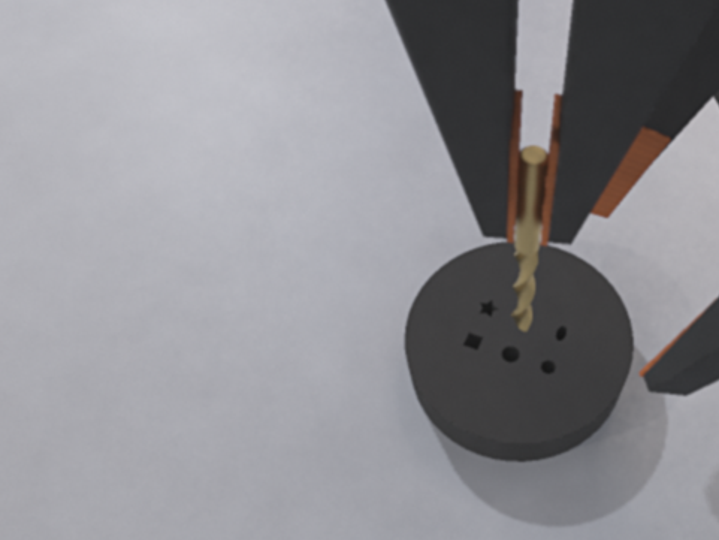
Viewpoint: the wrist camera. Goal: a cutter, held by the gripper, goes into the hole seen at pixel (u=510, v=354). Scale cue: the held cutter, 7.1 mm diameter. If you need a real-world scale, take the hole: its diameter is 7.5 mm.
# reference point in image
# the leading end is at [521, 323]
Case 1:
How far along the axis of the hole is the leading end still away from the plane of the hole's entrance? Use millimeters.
42.2 mm
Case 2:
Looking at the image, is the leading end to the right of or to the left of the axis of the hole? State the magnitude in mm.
right, 3.2 mm
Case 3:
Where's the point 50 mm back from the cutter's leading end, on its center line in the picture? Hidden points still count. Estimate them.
[527, 238]
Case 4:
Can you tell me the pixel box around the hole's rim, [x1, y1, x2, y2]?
[501, 346, 519, 362]
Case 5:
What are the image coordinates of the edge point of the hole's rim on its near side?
[510, 362]
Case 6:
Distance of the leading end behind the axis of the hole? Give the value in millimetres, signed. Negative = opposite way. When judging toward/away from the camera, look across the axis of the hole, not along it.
-8.8
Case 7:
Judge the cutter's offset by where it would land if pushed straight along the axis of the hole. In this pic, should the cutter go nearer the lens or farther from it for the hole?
Farther
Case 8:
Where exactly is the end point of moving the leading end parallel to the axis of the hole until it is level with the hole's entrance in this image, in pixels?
[517, 374]
